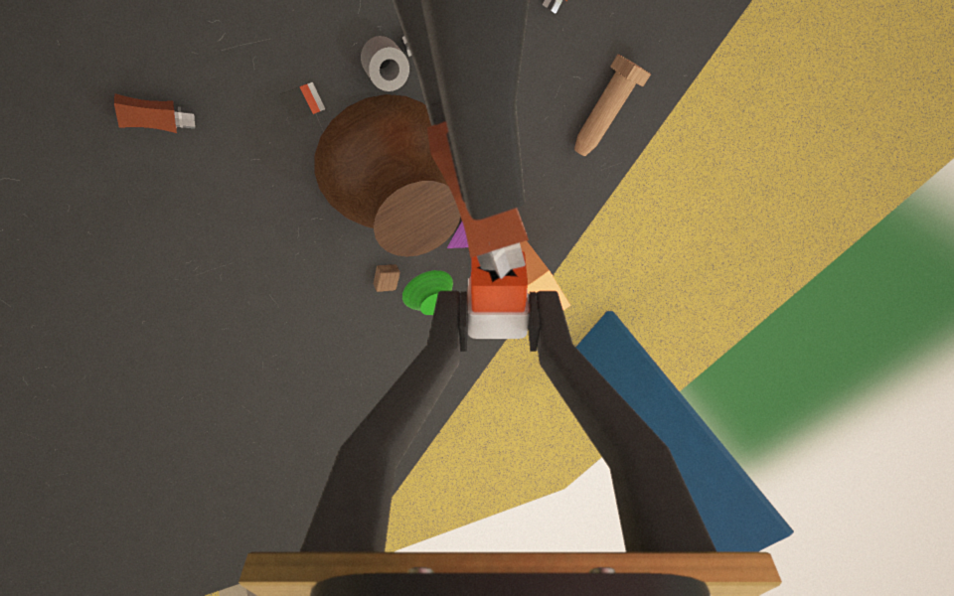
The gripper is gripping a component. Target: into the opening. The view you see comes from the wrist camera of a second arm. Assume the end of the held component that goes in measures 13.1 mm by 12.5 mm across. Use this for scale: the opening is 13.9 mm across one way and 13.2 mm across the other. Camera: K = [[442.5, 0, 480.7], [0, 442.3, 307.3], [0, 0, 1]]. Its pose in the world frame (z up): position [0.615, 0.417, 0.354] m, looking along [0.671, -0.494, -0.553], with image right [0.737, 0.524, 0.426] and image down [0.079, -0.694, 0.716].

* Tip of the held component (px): (504, 262)
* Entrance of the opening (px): (498, 267)
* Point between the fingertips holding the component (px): (478, 177)
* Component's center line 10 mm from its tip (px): (496, 236)
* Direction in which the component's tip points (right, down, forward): [0.26, 0.65, 0.72]
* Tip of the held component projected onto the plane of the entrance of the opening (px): (503, 286)
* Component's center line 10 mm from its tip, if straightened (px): (505, 235)
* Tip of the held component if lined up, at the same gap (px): (499, 243)
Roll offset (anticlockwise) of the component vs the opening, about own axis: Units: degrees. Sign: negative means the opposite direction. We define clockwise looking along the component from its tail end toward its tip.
8.4
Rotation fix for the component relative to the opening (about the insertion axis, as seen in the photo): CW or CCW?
CW
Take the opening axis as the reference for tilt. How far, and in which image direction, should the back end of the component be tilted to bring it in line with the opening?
15.1° to the right
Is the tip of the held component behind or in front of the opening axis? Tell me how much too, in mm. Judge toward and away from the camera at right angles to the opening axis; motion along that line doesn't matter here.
8.7 mm in front
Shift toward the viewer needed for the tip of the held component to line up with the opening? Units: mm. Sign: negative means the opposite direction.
-8.7
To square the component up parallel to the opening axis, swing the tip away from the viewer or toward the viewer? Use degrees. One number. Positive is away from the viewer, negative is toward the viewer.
-1.9
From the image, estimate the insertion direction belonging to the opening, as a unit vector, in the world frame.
[0.54, -0.83, 0.08]
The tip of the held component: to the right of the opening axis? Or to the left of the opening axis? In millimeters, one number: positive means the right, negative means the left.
1.6
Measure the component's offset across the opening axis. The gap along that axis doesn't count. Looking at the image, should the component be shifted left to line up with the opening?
Yes
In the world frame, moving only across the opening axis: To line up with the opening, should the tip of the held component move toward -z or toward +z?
-z
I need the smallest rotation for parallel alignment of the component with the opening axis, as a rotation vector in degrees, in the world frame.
[5, 2, -14]
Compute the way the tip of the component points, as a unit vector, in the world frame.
[0.73, -0.67, 0.18]
